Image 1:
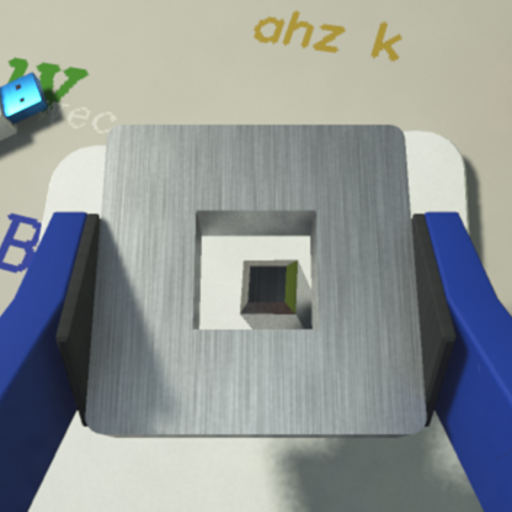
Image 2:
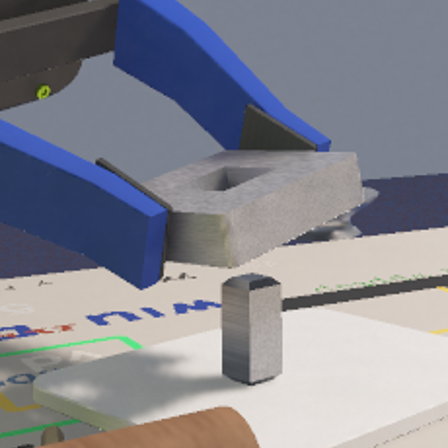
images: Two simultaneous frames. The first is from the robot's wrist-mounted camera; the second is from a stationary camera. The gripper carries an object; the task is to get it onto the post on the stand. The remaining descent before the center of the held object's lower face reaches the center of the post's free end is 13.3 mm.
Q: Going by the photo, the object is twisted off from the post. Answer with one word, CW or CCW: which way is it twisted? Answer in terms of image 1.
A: CCW
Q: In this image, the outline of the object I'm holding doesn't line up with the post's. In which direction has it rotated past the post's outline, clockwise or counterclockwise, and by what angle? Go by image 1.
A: Counterclockwise, 3°.
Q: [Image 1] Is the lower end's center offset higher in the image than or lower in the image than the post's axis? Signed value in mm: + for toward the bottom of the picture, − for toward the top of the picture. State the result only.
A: 5
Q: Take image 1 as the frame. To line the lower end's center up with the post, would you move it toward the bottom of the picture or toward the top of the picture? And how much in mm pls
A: 5 mm up
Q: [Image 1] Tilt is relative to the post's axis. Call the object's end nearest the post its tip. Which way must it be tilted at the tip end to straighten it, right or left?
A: right
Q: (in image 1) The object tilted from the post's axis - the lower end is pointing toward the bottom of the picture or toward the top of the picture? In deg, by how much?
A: 4° up
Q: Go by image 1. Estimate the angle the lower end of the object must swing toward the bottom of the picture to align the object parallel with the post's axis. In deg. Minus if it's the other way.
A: 4
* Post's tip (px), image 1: [267, 283]
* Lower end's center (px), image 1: [256, 288]
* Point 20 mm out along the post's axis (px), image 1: [246, 249]
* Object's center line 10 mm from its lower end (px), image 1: [256, 274]
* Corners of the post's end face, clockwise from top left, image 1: [250, 266], [286, 265], [285, 302], [247, 302]
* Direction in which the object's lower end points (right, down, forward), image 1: [0.00, 0.33, 0.94]
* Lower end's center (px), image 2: [235, 227]
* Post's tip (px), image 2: [251, 277]
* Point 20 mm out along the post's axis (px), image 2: [249, 205]
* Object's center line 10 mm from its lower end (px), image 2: [227, 193]
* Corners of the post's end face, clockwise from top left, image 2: [230, 277], [252, 272], [271, 276], [249, 281]
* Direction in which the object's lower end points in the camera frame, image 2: [0.15, 0.94, 0.30]
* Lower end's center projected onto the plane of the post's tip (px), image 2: [236, 274]
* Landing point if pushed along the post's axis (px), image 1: [269, 308]
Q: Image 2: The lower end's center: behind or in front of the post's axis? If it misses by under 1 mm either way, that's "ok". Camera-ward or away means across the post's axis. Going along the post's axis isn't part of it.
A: Behind
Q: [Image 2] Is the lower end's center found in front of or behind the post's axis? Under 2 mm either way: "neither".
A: Behind
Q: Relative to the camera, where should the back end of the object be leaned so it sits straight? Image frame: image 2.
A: Away from the camera
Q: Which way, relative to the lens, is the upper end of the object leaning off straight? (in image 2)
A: Toward the lens
